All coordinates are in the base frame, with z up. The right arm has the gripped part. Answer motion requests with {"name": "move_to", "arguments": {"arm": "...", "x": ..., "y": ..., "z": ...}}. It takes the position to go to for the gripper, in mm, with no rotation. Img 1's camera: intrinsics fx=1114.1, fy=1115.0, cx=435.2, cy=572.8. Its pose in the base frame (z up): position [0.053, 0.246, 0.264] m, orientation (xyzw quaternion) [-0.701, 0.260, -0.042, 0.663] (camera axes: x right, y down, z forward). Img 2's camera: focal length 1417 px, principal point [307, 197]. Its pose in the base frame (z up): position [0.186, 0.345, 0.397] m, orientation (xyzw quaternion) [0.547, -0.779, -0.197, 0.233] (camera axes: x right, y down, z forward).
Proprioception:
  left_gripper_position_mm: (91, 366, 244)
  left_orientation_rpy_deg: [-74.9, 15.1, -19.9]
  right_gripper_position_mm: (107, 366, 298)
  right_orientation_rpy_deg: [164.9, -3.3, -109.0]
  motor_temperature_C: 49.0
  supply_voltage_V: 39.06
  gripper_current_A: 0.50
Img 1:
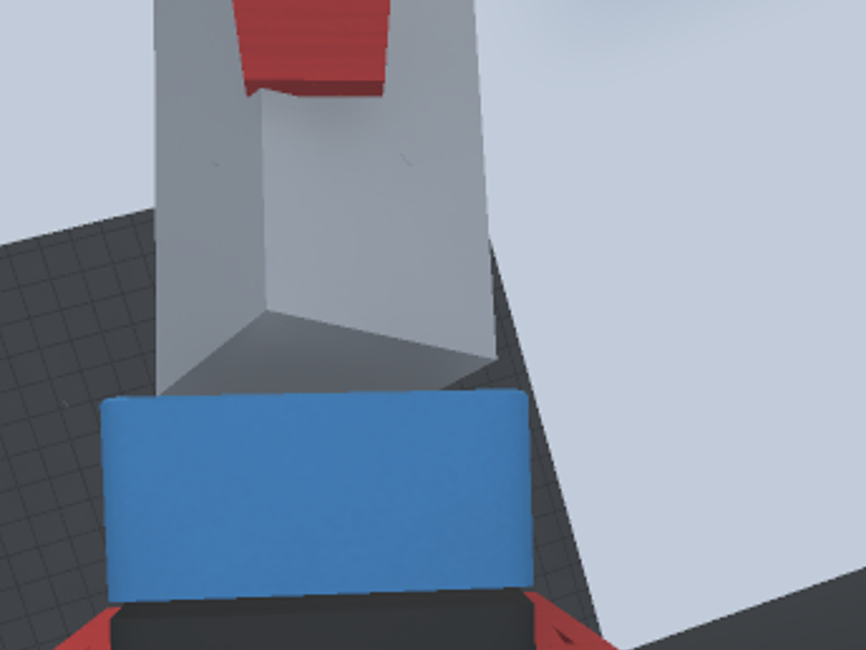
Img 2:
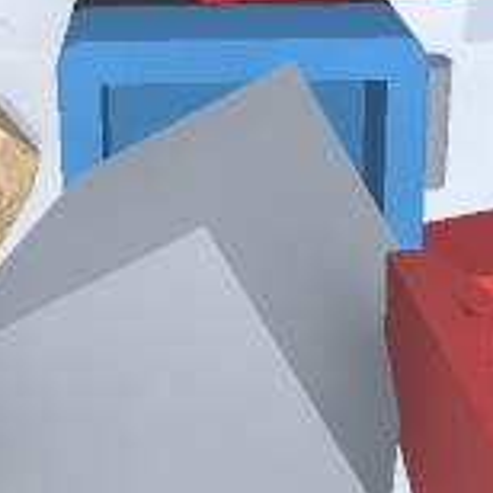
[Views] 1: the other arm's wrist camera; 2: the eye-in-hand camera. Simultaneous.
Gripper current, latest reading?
0.50 A
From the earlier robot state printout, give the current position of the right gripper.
(107, 366, 298)
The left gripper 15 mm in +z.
{"name": "move_to", "arguments": {"arm": "left", "x": 91, "y": 366, "z": 259}}
